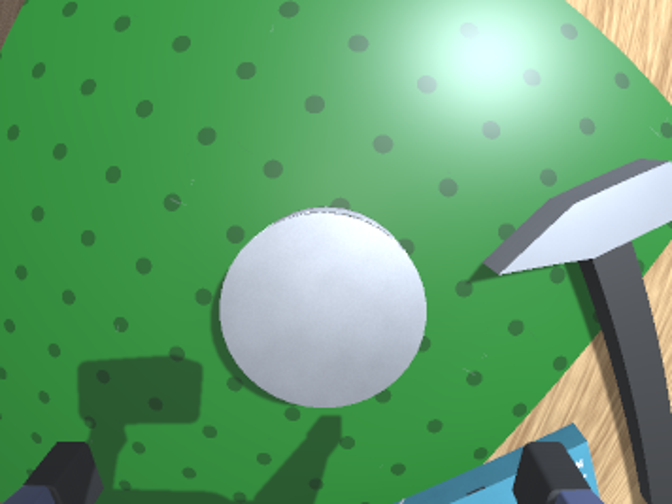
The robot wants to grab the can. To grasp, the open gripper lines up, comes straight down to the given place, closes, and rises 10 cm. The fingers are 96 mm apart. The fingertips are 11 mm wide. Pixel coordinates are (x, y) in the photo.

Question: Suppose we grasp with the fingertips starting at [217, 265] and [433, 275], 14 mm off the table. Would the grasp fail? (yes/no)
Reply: no
